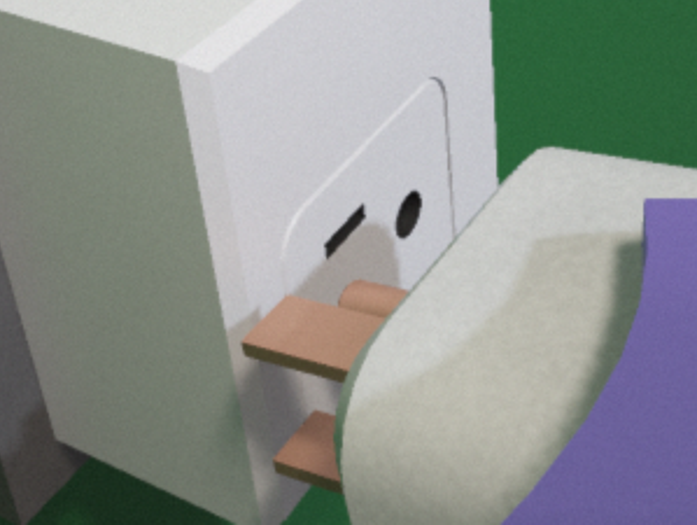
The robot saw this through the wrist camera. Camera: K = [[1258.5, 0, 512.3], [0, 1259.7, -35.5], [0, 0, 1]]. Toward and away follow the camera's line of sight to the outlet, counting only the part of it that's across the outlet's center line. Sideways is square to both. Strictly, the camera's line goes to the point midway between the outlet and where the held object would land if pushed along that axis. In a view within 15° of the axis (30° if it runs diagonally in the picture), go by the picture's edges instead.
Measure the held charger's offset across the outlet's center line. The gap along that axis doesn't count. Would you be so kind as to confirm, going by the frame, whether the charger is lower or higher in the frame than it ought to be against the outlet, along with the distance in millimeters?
Lower, 10.3 mm
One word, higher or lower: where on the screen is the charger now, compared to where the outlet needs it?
lower
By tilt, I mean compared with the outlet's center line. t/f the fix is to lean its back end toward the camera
false
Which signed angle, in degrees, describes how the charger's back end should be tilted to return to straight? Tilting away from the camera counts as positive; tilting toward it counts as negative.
+6°
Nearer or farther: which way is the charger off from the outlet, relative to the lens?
Nearer
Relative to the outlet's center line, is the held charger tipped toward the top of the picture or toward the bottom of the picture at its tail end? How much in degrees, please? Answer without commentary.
Up, 5°
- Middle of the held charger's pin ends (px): [312, 344]
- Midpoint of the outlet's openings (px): [379, 248]
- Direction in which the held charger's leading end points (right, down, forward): [-0.88, -0.07, 0.47]
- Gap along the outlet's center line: 3.9 mm
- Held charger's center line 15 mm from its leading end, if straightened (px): [459, 401]
